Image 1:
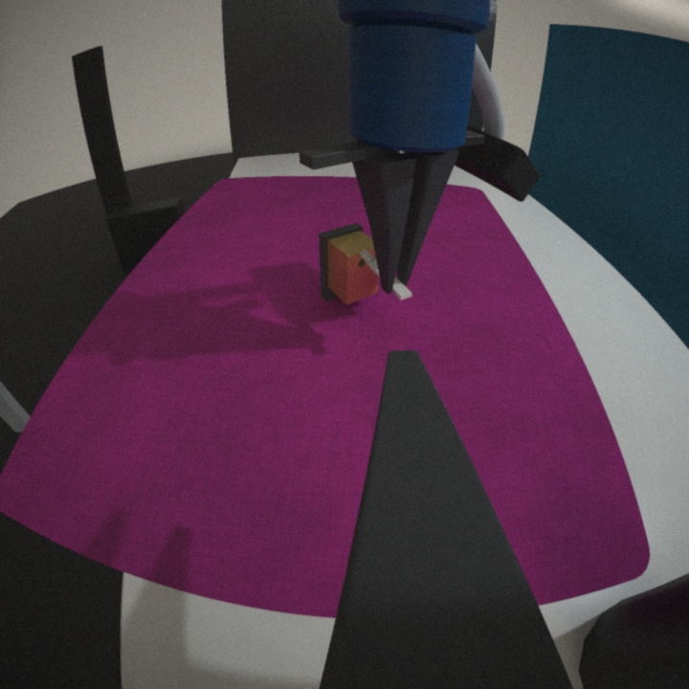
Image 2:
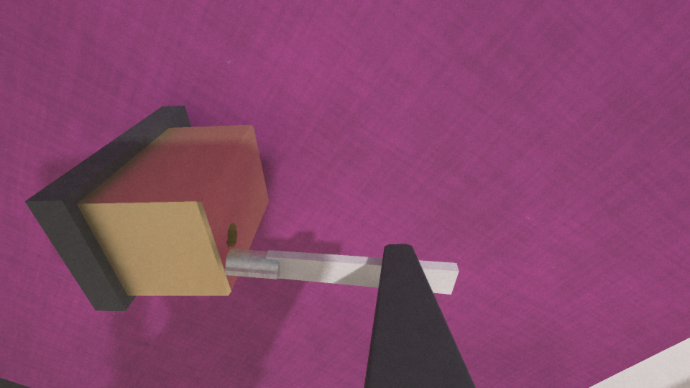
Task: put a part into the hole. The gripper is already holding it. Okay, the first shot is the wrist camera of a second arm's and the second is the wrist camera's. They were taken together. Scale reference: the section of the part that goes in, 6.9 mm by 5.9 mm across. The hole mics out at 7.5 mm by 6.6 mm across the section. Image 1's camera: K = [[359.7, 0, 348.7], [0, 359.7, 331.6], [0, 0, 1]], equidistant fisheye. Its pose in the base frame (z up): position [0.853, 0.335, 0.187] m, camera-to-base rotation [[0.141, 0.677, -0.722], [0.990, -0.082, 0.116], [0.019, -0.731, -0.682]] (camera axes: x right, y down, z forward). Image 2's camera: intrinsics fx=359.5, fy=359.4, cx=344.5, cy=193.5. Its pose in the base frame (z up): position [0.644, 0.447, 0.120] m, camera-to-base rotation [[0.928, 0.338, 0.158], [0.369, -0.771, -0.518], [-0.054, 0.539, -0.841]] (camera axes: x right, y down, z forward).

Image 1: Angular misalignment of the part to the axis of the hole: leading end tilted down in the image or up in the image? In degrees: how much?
Up, 5°
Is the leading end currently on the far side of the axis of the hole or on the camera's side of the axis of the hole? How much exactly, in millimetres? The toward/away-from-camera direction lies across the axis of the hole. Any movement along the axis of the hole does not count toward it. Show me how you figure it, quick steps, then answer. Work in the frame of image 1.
Image 1: leading end at (363, 254), hole at (362, 263)
Image 2: leading end at (229, 260), hole at (232, 235)
Let g be the gap along the axis, d the offset away from image 1's camera, and s the offset downward in image 1
s ≈ -6.0 mm
In image 1 it looks -3.3 mm out along the axis: 0.73 g + 0.68 d + 0.01 s = -3.3
In image 2 it looks 6.2 mm across the axis (down is positive): -0.99 d + 0.12 s = 6.2
Solving: g = 2.1 mm, d = -7.0 mm
Final answer: Camera's side, 7.0 mm
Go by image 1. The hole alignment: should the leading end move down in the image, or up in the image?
Down
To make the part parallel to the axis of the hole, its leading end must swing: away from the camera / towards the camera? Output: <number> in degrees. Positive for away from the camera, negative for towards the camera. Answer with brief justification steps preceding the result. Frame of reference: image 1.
If it were straight, the part would be seen about 46° from end-on
It's seen about 42° from end-on
Its back end leans 46 - 42 = 4° towards the camera, so its leading end points away from the camera
Final answer: -4
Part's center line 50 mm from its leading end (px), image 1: (402, 292)
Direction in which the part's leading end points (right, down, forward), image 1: [-0.45, -0.62, 0.65]
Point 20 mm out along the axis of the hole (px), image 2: (307, 233)
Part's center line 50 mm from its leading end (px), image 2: (435, 277)
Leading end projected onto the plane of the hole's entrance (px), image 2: (221, 260)
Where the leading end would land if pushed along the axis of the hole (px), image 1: (361, 252)
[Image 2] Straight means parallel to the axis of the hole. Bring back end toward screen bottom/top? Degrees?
Toward screen top, 5°
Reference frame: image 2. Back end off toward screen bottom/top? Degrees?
Toward screen bottom, 5°
